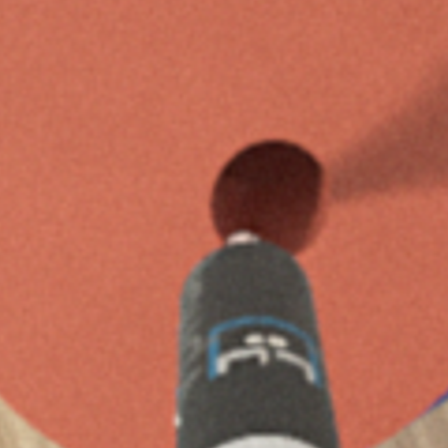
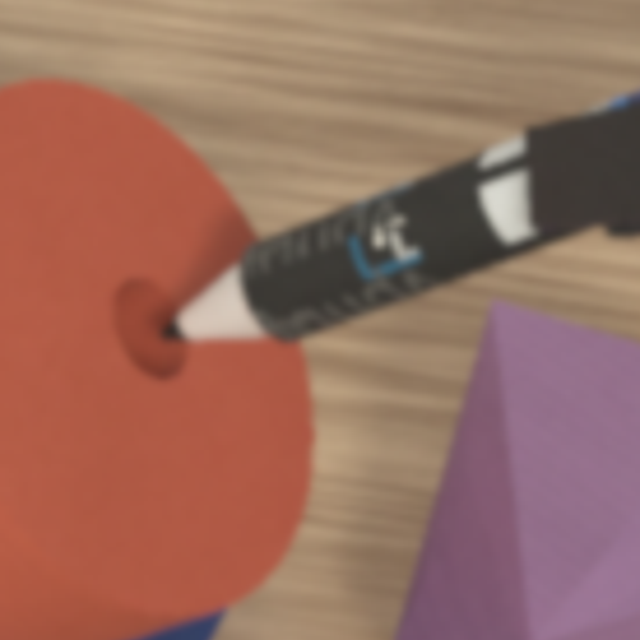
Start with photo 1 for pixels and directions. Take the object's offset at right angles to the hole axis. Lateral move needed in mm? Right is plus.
4.8 mm
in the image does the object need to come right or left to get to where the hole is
right
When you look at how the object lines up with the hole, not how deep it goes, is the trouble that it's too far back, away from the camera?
Yes
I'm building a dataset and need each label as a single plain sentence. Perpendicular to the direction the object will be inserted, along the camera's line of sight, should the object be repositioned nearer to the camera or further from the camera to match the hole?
It should be repositioned nearer to the camera.
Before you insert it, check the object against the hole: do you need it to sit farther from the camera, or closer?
Closer
